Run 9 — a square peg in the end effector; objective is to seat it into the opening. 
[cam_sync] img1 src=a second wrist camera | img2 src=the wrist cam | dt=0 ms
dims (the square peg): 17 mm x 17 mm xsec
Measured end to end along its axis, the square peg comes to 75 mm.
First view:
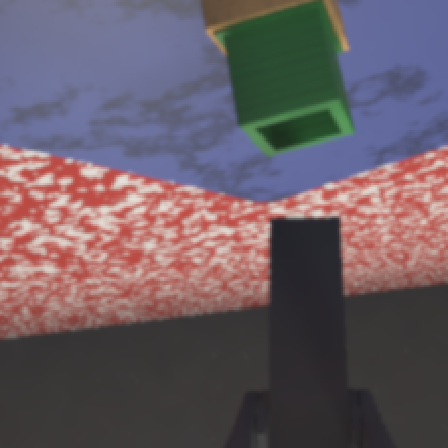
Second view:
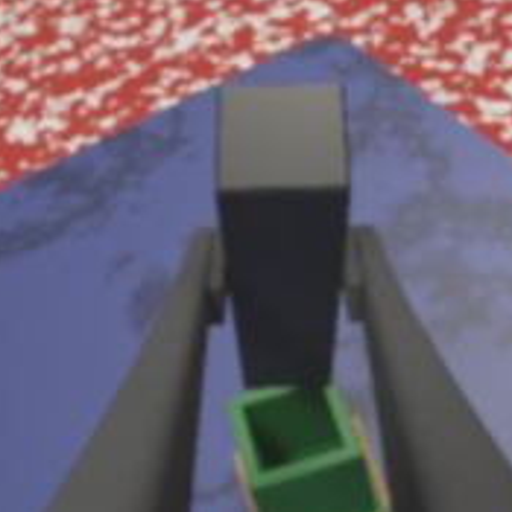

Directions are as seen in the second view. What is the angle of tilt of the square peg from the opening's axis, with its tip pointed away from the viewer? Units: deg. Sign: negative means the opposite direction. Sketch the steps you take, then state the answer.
Tip at (286, 349)
50 mm back along its center line: (283, 229)
If it were straight, that would be at (230, 163)
The difference has a component of 65.7 px toward the viewer
At about 4.18 px/mm, that's 65.7 / 4.18 = 15.7 mm
Its back end leans asin(15.7 / 50) = 18° that way, so its tip points away from the viewer
=> 18
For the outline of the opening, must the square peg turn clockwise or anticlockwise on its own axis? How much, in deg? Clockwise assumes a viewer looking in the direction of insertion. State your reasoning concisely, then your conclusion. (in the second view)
Across its tip, its midline runs from (246, 350) to (326, 348)
Matched to the opening, that would run from (247, 359) to (324, 339)
So it's rolled about 14° clockwise
=> 14° anticlockwise
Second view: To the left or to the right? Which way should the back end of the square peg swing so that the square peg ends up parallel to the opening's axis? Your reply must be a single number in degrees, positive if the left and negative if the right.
5
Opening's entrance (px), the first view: (300, 130)
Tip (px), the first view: (304, 232)
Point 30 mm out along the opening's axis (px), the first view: (322, 240)
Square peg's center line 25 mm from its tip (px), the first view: (306, 326)
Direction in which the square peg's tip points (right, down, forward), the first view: [-0.03, -0.92, 0.38]
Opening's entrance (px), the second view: (291, 426)
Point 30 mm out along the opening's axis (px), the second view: (264, 345)
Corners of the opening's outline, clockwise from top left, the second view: (240, 405), (322, 380), (345, 447), (259, 473)
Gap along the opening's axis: 27.0 mm
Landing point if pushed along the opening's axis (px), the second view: (309, 421)
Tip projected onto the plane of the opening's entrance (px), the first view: (285, 134)
